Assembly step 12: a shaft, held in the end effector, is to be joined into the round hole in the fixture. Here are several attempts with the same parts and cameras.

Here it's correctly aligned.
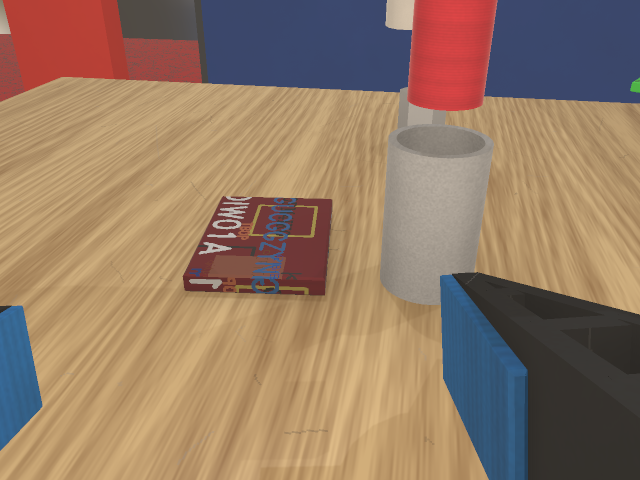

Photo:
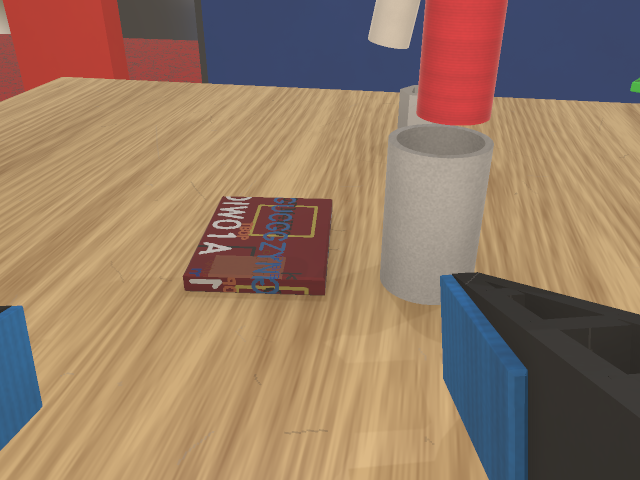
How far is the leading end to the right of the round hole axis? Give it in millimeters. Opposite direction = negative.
2.4

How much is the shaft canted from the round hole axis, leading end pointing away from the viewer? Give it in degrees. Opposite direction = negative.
0

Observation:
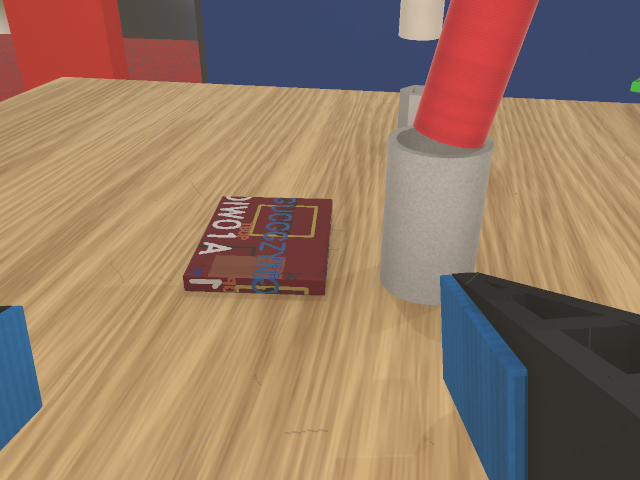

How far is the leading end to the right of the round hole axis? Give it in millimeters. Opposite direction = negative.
1.9

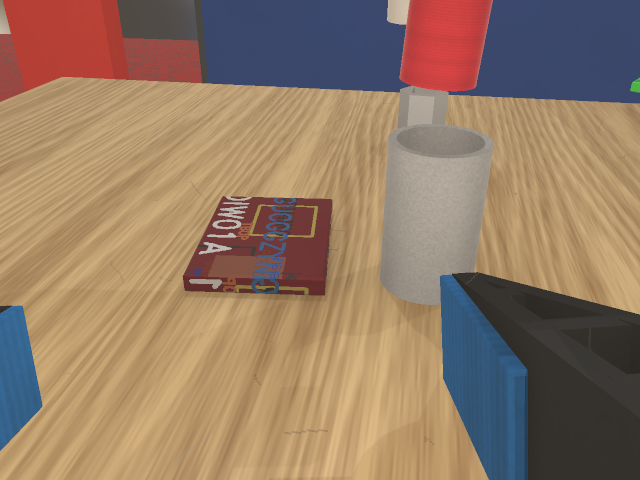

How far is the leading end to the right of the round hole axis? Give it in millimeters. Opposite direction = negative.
-2.2

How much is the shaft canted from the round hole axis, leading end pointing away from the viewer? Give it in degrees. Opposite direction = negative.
-1
